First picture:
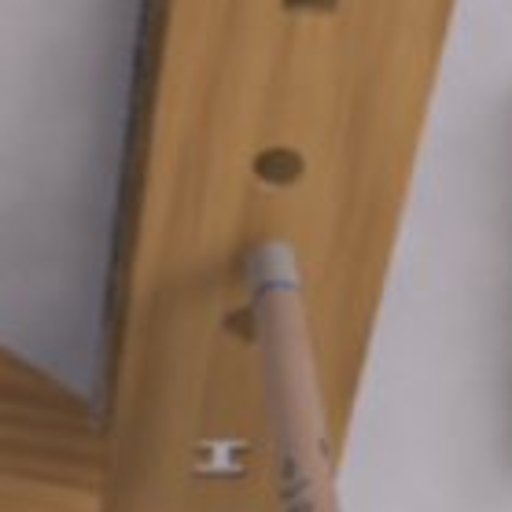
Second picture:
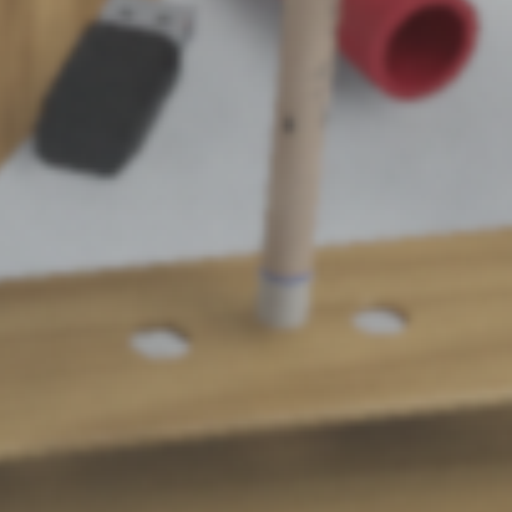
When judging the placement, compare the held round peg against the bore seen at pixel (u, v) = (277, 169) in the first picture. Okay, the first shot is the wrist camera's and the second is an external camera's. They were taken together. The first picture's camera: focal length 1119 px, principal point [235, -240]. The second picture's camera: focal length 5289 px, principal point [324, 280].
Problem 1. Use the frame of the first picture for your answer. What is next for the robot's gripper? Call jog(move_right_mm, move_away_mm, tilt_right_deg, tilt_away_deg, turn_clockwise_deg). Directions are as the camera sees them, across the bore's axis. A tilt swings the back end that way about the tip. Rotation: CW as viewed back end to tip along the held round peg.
jog(2.8, -12.4, 0, 0, 0)
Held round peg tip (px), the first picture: [270, 259]
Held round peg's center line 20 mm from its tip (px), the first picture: [292, 400]
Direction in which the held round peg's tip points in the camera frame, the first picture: [-0.10, -0.39, 0.92]
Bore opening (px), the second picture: [379, 316]
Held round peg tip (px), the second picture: [281, 313]
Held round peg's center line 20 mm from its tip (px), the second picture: [295, 168]
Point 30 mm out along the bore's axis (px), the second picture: [402, 98]
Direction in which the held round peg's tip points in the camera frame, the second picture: [-0.08, 0.84, 0.54]
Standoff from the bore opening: 2 mm
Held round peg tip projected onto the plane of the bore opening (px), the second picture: [279, 330]
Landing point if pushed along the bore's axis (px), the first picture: [268, 244]
